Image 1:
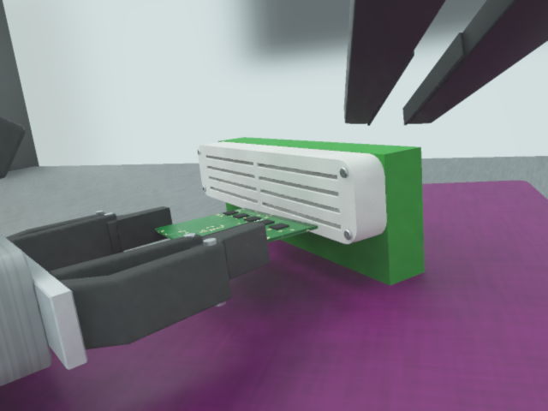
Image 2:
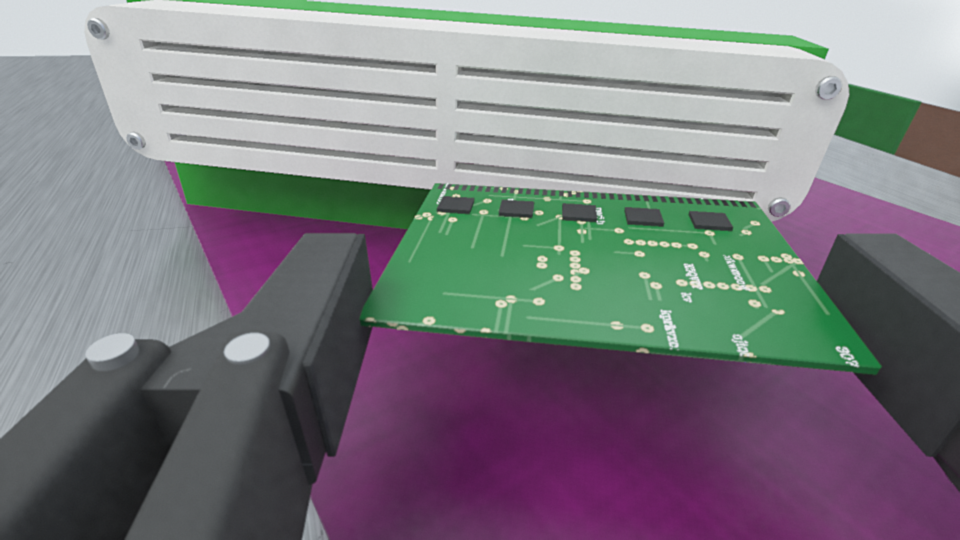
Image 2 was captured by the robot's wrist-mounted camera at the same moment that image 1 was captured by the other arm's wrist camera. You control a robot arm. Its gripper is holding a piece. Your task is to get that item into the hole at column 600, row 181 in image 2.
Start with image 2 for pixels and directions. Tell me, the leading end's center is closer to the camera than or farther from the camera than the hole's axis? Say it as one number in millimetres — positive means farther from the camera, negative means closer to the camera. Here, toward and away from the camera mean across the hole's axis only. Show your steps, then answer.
Image 2: leading end at (588, 194), hole at (600, 181)
Image 1: leading end at (276, 216), hole at (295, 214)
Let g be the gap along the axis, d the offset away from image 2's camera, and s the offset to the right in image 2
s ≈ -3.3 mm
In image 2 it looks 2.7 mm out along the axis: 0.38 g + 0.92 d + 0.03 s = 2.7
In image 1 it looks 10.3 mm out along the axis: 0.86 g + 0.01 d - 0.51 s = 10.3
Solving: g = 10.0 mm, d = -1.1 mm
=> -1.1
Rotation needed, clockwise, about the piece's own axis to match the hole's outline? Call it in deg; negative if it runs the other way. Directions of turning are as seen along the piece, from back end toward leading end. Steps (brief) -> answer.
Across its leading end, its midline runs from (441, 185) to (747, 203)
Matched to the hole, that would run from (441, 179) to (744, 210)
So it's rolled about 3° counterclockwise
=> 3
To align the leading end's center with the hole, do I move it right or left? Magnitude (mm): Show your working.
Leading end at (588, 194), hole at (600, 181)
Gap along the axis ≈ 10.0 mm
Pushed straight in, it lands at (587, 179)
Its miss has a component of 13.0 px left
Scale that way ≈ 3.92 px/mm
Offset = 13.0 / 3.92 = 3.3 mm
=> Right, 3.3 mm
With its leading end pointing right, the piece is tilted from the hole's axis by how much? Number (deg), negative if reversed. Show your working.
Leading end at (588, 194)
50 mm back along its center line: (599, 318)
If it were straight, that would be at (599, 318)
The difference has a component of 0.0 px left
At about 6.28 px/mm, that's 0.0 / 6.28 = 0.0 mm
Its back end leans asin(0.0 / 50) = 0° that way
=> 0
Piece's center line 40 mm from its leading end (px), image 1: (208, 233)
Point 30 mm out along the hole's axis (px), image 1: (247, 226)
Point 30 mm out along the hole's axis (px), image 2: (608, 234)
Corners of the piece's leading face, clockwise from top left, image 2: (441, 182), (748, 200), (746, 206), (441, 188)
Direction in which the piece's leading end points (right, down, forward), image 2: [0.14, -0.54, 0.83]
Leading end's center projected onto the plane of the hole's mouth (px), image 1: (292, 212)
